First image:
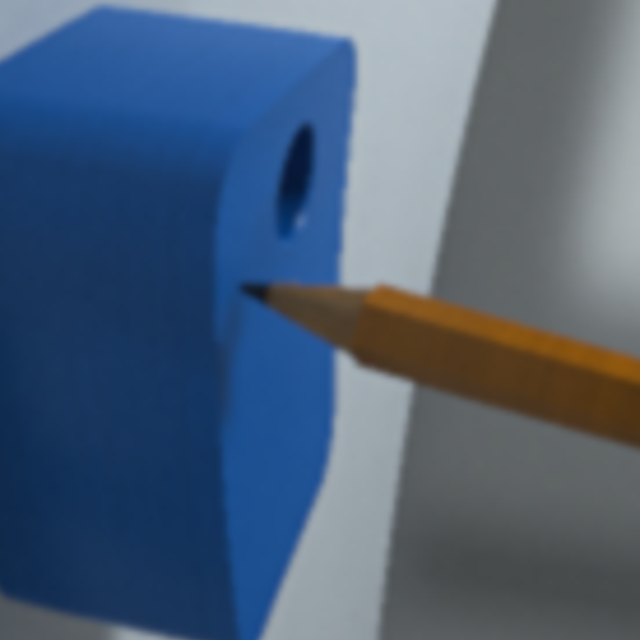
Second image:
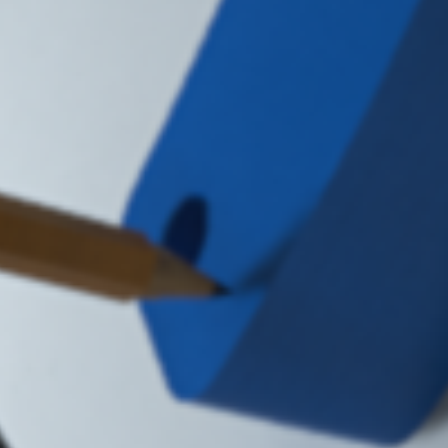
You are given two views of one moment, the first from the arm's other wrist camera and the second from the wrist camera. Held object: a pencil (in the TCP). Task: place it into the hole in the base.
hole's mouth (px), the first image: [296, 184]
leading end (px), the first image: [241, 286]
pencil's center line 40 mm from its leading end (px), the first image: [577, 386]
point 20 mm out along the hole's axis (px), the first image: [448, 210]
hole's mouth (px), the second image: [182, 239]
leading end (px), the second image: [229, 292]
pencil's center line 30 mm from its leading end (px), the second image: [41, 243]
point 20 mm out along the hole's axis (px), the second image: [65, 203]
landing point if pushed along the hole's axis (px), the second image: [231, 293]
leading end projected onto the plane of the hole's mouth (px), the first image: [239, 285]

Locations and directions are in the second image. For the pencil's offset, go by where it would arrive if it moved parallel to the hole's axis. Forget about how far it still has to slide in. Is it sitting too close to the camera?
Yes

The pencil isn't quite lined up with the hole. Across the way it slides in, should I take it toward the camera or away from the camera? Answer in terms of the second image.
away

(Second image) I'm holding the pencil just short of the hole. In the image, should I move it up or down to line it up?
up

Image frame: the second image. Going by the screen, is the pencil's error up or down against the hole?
The error is down on the screen.

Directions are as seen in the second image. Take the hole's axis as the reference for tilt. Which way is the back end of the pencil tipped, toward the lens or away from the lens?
Toward the lens

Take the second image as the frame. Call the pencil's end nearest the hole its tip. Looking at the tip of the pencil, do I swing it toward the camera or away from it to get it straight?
Toward

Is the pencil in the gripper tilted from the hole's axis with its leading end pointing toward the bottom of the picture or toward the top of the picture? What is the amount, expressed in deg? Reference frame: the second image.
up, 1 degree
